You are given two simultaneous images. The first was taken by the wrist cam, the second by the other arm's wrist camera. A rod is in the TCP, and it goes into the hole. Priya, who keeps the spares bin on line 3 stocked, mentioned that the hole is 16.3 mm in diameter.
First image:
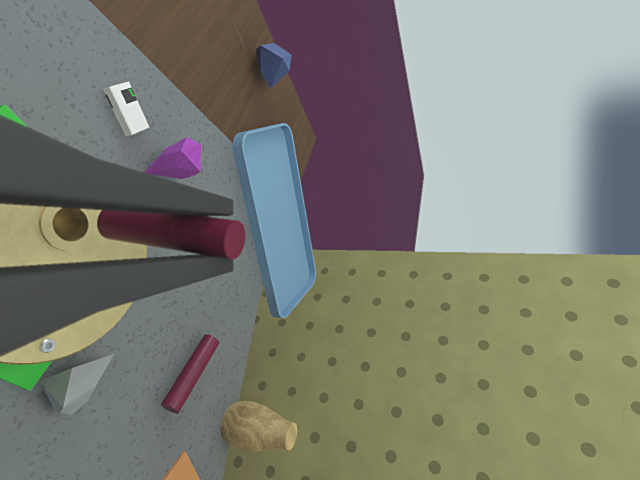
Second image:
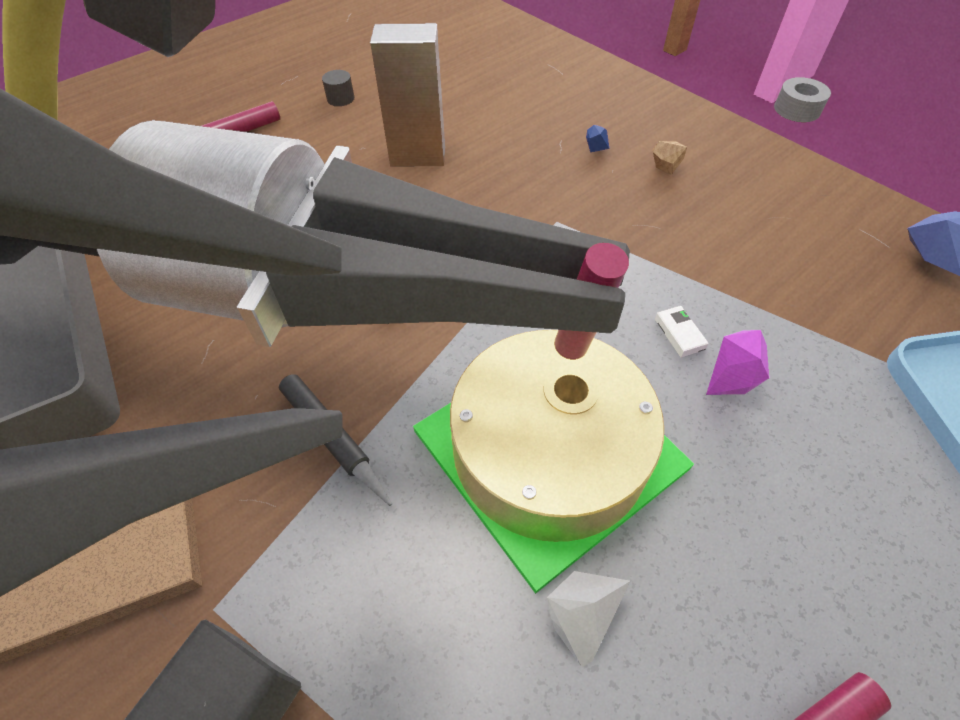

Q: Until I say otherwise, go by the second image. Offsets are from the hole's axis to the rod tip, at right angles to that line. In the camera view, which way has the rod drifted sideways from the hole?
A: To the left

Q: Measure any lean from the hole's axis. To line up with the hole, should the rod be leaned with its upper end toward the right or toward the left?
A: Its upper end should be leaned toward the left.

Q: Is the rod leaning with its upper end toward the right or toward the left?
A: Its upper end is leaning toward the right.

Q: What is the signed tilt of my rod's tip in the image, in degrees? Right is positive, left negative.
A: -6°

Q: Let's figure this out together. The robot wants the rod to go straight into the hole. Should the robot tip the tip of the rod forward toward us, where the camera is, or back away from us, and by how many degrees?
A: Forward toward us, 7 degrees.

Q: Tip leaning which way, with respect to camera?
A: Away from the camera.

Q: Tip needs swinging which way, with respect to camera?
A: Toward the camera.
